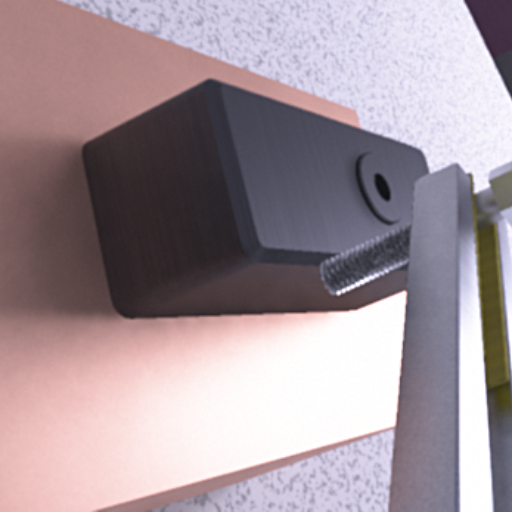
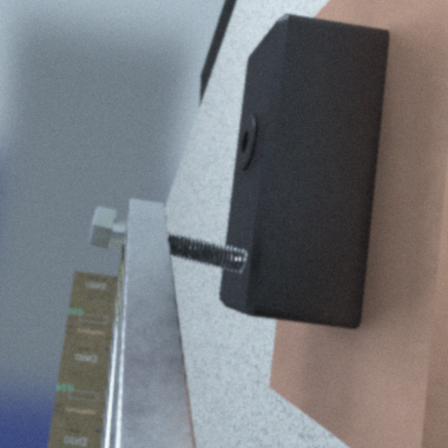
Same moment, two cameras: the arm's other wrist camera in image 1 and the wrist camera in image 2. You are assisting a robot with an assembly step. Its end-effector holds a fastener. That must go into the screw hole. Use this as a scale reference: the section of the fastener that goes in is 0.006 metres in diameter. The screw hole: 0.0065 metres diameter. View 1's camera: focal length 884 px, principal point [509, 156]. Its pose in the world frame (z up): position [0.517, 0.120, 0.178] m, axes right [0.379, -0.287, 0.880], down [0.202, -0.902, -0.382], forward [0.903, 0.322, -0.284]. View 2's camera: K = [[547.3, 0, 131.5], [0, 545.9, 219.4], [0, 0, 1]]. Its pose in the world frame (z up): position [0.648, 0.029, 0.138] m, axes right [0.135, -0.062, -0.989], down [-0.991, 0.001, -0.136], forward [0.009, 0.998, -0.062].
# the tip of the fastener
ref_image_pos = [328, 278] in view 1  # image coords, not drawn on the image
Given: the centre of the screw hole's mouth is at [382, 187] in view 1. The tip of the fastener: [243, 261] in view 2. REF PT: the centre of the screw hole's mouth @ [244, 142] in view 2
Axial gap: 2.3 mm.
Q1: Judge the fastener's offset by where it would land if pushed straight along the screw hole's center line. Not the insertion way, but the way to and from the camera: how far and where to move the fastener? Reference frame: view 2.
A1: 26.3 mm farther from the camera

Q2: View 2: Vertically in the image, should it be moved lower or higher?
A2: Higher

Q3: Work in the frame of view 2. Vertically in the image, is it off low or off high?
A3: Low

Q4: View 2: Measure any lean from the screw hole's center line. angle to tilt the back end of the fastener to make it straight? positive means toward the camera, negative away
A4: +4°

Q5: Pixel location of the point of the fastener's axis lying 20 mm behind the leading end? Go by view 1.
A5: [434, 231]

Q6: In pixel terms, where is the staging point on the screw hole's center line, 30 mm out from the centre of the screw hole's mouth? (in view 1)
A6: [508, 131]

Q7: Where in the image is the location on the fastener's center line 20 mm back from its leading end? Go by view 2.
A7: [162, 242]

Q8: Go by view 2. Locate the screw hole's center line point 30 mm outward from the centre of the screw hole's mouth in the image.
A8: [140, 126]

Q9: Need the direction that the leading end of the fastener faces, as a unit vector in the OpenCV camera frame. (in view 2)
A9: [0.97, 0.23, 0.00]

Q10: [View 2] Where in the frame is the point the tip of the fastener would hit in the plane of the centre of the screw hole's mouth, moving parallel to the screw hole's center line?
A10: [253, 263]

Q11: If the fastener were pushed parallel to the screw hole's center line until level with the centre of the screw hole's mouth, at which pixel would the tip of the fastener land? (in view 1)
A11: [317, 283]
